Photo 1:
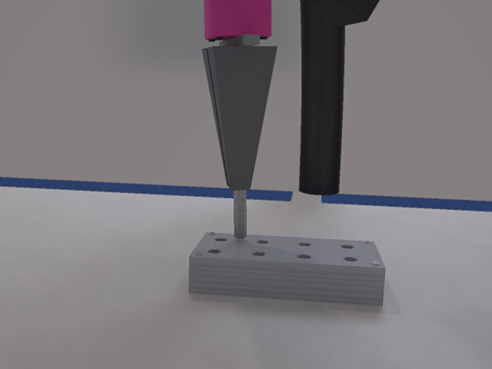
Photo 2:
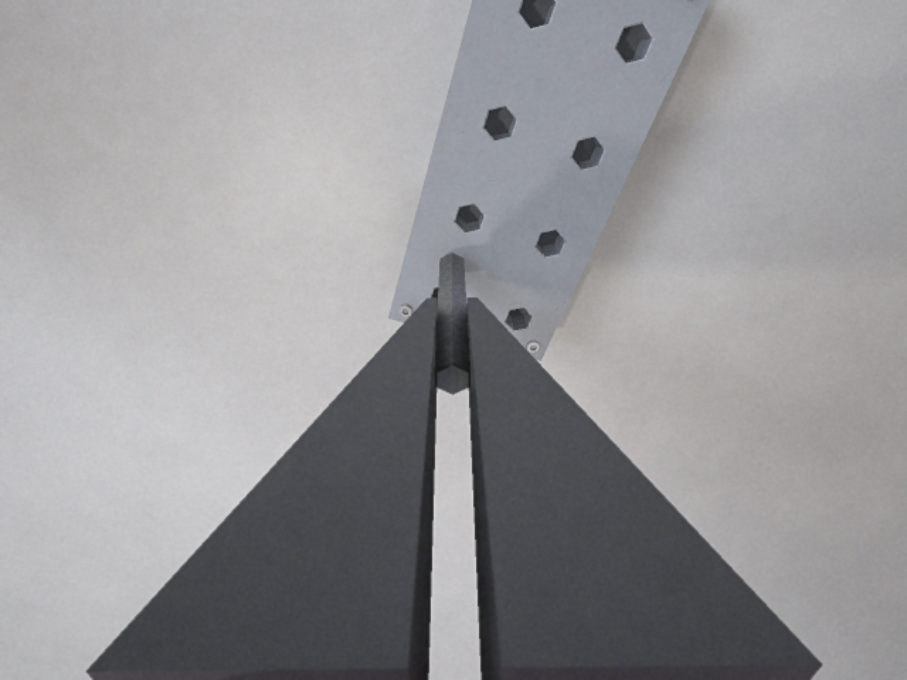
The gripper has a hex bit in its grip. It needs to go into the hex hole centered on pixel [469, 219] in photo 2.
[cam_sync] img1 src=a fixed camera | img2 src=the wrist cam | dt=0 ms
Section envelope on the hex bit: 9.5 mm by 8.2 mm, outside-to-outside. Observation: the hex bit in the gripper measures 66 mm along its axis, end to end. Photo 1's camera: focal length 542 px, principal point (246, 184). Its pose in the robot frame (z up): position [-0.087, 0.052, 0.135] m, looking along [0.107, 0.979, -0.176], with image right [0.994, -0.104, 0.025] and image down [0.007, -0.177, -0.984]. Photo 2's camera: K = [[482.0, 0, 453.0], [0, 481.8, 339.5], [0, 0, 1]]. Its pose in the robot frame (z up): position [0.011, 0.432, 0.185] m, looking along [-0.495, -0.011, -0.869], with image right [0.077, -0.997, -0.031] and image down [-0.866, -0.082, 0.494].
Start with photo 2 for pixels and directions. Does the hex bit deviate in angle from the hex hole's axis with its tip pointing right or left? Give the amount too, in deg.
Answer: 2 degrees left
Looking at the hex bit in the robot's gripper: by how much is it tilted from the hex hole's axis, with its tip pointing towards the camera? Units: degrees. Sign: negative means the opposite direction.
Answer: 2
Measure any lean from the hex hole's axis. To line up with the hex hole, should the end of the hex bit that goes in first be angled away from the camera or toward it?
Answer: away
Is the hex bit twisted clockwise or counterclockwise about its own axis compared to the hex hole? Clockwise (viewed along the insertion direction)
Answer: counterclockwise
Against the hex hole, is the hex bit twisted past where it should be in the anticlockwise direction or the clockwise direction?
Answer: anticlockwise
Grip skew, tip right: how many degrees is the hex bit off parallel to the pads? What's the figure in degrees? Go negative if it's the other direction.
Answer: 0
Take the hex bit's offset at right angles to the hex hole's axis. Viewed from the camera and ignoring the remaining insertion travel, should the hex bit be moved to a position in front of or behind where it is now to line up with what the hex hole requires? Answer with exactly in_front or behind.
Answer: in_front
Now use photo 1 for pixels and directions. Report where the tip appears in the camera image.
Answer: (240, 237)
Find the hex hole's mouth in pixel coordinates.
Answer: (262, 241)
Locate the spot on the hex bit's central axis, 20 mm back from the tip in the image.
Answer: (240, 210)
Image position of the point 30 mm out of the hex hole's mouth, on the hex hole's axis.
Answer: (263, 201)
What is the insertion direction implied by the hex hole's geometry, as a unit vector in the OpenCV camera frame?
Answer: [-0.03, 0.98, 0.18]
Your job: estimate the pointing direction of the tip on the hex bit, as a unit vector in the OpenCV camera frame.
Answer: [0.01, 0.98, 0.22]
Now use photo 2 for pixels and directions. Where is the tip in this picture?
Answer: (451, 264)
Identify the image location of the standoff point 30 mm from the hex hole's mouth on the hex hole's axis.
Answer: (469, 248)
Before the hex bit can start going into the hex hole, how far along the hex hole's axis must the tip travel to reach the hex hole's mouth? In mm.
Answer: 2.3 mm
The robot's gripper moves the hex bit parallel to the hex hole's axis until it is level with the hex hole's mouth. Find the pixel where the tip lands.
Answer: (452, 262)
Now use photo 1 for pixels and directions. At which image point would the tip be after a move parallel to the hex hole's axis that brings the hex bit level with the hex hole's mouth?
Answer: (240, 240)
